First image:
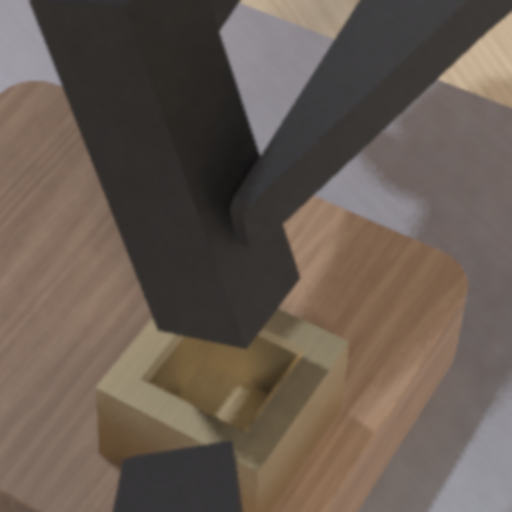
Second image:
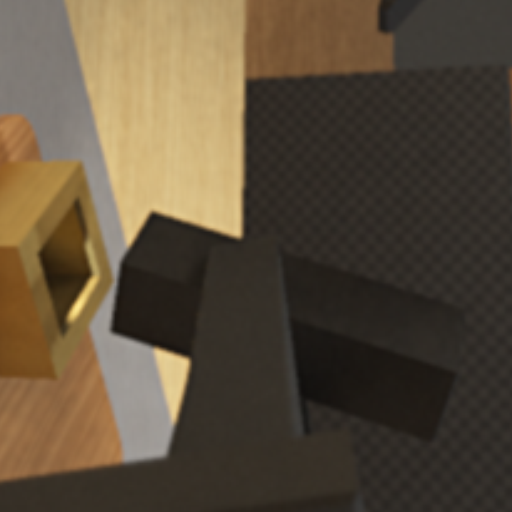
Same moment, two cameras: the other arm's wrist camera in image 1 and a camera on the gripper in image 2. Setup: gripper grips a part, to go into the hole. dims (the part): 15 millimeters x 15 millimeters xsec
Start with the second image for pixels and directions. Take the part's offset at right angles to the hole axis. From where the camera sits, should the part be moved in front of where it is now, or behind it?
behind
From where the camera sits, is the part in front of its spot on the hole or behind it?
in front
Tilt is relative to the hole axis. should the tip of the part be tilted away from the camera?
yes
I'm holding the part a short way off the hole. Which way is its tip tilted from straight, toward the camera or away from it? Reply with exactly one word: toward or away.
toward
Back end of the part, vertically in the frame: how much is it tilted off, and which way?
17°, down
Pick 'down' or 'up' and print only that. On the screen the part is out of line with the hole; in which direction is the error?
down
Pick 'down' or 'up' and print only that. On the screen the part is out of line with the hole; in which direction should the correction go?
up
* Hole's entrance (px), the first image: (224, 364)
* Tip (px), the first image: (229, 306)
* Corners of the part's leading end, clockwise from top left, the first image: (213, 264), (301, 280), (247, 351), (158, 332)
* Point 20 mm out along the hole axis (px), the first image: (227, 271)
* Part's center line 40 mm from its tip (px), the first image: (143, 66)
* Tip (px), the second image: (130, 269)
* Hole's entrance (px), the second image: (70, 265)
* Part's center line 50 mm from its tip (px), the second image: (422, 365)
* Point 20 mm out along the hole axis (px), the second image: (178, 266)
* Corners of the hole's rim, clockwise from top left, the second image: (77, 202), (97, 275), (63, 332), (40, 254)
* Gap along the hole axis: 11.6 mm
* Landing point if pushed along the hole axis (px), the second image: (68, 269)
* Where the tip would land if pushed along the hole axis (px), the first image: (227, 359)
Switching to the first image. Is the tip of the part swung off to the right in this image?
Yes.
